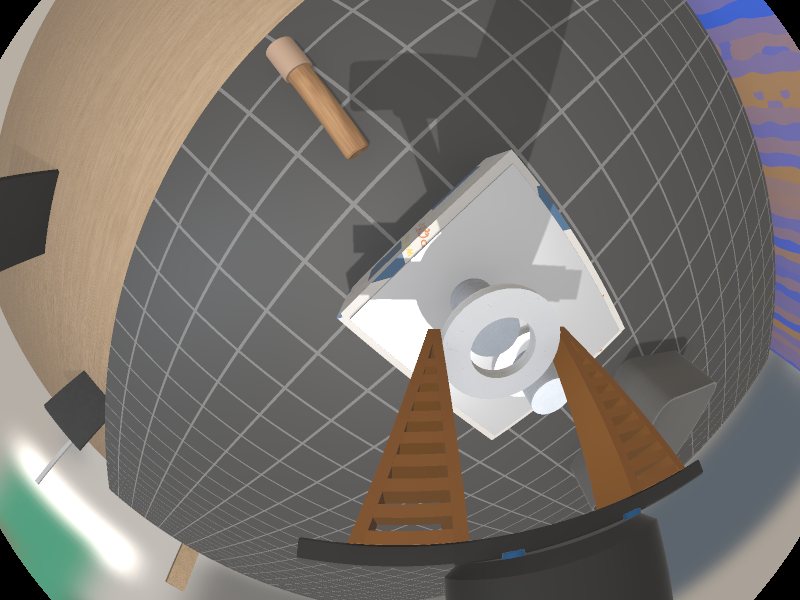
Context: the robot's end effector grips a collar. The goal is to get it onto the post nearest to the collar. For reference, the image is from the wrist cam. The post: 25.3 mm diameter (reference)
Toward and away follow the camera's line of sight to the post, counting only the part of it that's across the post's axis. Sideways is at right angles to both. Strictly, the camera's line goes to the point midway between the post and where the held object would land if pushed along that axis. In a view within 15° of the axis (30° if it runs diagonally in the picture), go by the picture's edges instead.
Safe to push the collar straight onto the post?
Yes. It's lined up and straight, so slide it straight on.
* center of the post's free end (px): (493, 331)
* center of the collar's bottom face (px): (499, 342)
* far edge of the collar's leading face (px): (522, 379)
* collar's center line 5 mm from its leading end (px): (503, 348)
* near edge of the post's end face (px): (479, 310)
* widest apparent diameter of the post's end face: 58 px
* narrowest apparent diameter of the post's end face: 48 px
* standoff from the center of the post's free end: 9.2 mm
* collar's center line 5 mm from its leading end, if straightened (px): (503, 348)
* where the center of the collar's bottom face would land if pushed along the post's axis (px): (493, 331)
